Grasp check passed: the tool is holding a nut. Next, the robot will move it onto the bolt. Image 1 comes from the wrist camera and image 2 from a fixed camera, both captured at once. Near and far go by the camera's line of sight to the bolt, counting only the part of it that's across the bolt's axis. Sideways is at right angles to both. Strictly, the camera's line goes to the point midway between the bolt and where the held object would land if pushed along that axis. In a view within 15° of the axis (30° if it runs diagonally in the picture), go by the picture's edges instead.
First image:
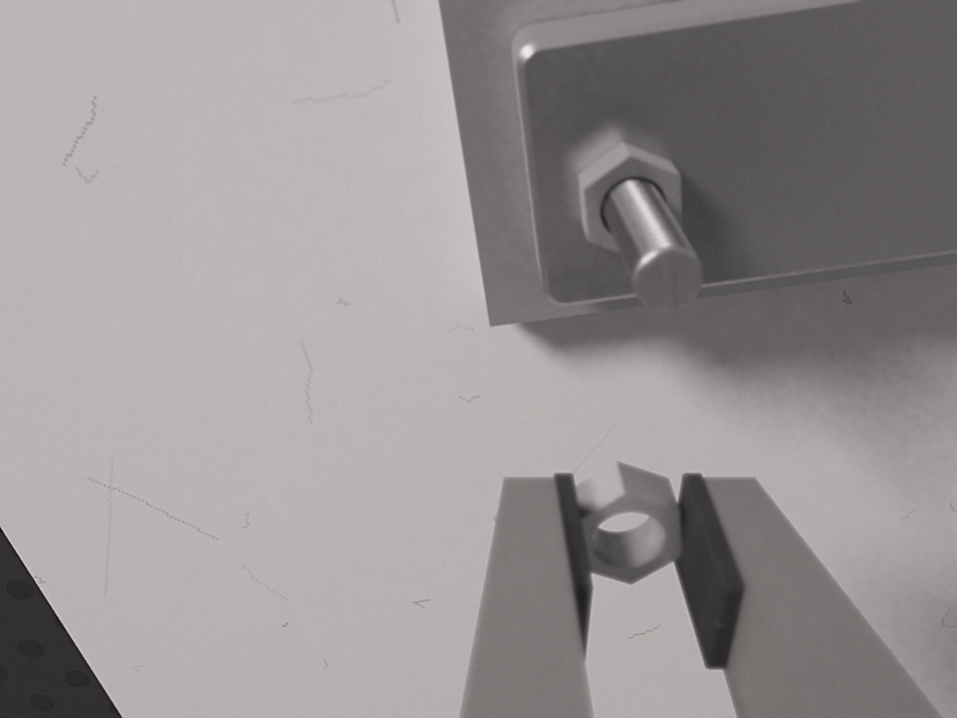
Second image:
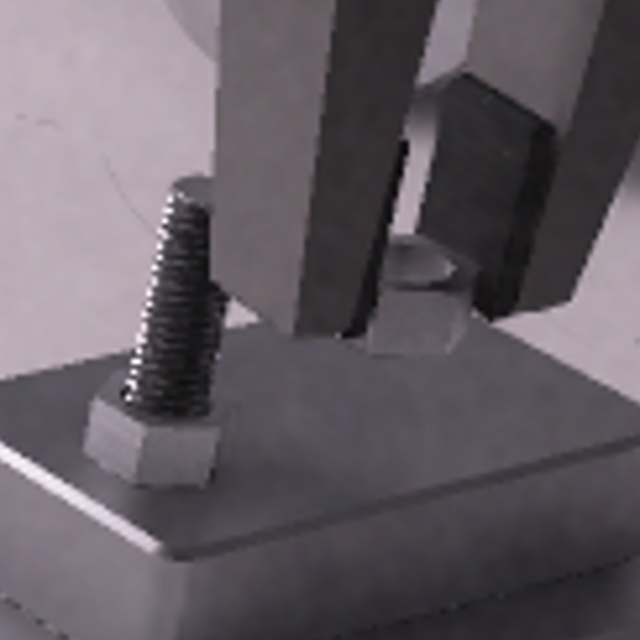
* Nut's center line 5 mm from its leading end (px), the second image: (398, 279)
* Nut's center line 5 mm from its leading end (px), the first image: (625, 531)
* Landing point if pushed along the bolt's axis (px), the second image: (386, 329)
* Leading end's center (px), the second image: (386, 328)
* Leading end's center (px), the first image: (619, 505)
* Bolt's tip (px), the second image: (211, 190)
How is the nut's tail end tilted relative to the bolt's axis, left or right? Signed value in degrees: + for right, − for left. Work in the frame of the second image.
0
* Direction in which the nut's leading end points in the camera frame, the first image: [-0.02, -0.50, 0.86]
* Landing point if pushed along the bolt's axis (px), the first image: (619, 504)
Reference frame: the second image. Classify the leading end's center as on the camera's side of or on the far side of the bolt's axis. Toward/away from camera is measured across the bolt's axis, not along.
Camera's side
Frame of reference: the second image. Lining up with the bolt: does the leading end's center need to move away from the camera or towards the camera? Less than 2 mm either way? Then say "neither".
Away
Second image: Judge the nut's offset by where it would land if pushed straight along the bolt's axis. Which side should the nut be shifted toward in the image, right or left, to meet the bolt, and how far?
Left, 18 mm
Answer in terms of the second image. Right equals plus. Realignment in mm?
-18 mm
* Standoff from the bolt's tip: 0 mm
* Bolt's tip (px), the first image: (668, 280)
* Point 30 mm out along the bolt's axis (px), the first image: (744, 434)
